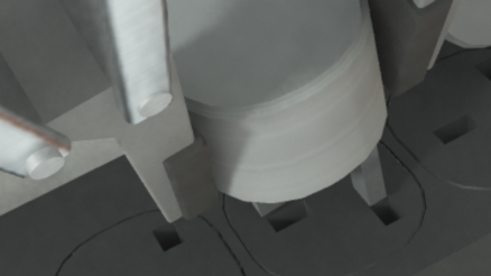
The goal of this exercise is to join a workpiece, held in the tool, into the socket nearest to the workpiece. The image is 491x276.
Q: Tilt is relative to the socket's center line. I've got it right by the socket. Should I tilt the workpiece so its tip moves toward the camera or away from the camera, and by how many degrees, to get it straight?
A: Tip toward the camera, 5°

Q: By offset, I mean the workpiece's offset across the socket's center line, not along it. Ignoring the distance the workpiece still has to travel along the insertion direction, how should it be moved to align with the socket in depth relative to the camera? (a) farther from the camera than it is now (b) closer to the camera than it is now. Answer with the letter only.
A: b

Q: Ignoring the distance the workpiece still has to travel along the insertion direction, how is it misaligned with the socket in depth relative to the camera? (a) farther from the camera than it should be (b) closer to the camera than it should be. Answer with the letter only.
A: a

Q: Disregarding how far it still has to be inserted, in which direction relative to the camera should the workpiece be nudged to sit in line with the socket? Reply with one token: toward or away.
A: toward

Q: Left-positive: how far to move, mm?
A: -2.6 mm

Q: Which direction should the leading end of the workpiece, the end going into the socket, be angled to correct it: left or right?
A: left

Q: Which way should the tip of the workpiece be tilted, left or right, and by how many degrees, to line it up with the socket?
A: Left, 2 degrees

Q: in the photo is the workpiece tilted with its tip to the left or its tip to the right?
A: right
